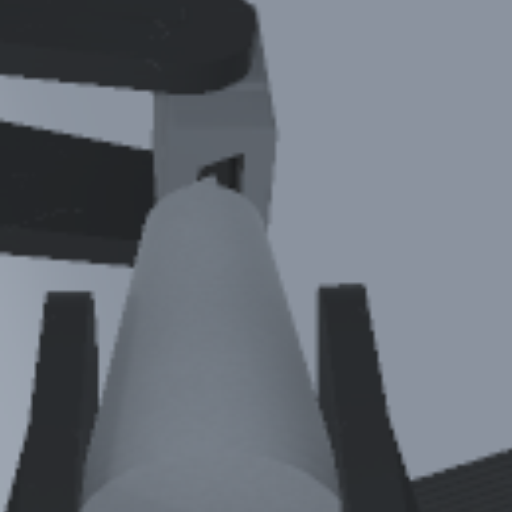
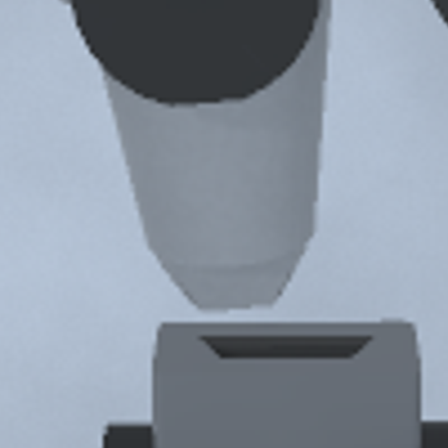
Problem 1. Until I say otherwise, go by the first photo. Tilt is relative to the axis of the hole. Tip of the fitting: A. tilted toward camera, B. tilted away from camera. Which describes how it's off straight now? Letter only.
B
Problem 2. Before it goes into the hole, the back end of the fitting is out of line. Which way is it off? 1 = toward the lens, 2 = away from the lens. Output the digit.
1
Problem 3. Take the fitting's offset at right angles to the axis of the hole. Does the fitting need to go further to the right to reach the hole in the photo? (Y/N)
Y
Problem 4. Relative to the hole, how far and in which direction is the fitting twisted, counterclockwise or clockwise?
It's twisted 4° counterclockwise.
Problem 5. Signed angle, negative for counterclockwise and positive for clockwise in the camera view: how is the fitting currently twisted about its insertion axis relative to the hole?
-4°
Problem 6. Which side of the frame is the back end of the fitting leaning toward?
Left
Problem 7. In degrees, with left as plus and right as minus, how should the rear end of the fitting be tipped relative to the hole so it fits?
-3°
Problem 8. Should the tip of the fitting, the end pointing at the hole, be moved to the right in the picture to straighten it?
No
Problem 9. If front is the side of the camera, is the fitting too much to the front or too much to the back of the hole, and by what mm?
Too much to the front, 4.1 mm.
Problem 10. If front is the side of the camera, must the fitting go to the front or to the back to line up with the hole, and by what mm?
To the back, 4.1 mm.
